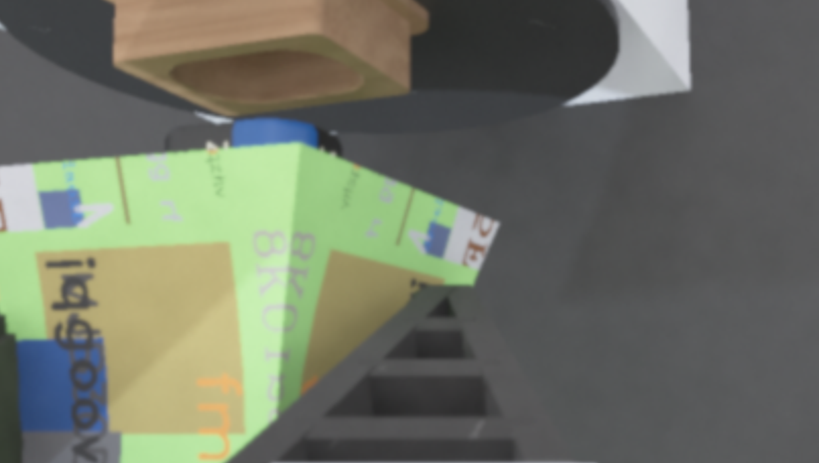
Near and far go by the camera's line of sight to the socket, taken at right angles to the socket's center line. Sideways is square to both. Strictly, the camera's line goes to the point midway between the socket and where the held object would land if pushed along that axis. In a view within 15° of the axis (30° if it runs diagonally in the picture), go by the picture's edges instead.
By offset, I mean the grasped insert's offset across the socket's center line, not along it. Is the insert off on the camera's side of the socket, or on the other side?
the camera's side

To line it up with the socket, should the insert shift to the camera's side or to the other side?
the other side

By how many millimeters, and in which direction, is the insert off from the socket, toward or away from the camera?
2.1 mm toward the camera

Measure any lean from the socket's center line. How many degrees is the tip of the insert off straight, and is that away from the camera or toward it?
3°, toward the camera

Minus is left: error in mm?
-1.1 mm

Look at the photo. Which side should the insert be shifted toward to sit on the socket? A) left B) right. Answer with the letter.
B

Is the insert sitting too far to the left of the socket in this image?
Yes
